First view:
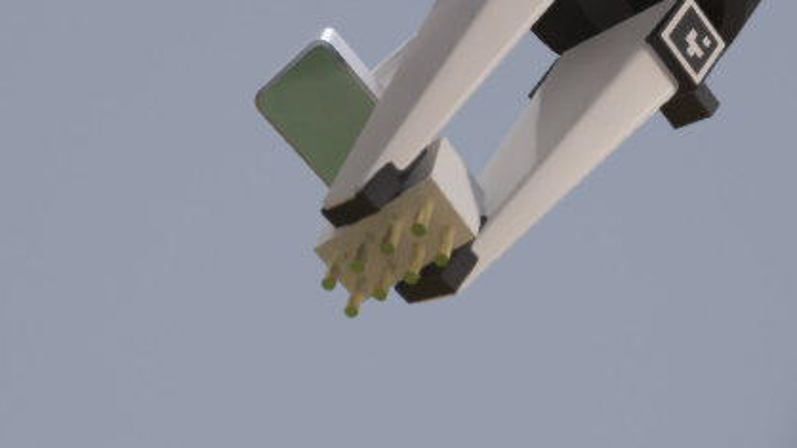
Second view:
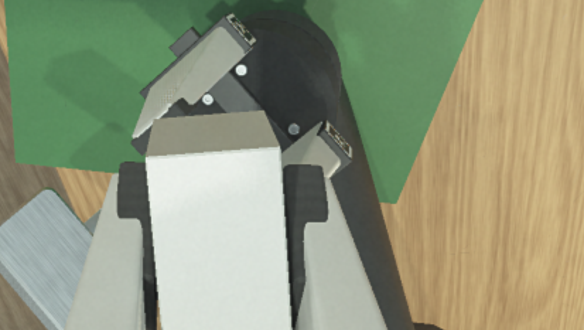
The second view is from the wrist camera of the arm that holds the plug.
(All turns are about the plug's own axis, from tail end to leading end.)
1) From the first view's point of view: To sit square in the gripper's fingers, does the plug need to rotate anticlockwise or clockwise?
Anticlockwise

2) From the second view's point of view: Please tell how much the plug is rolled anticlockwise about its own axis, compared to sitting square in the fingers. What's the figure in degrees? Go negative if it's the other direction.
5.5
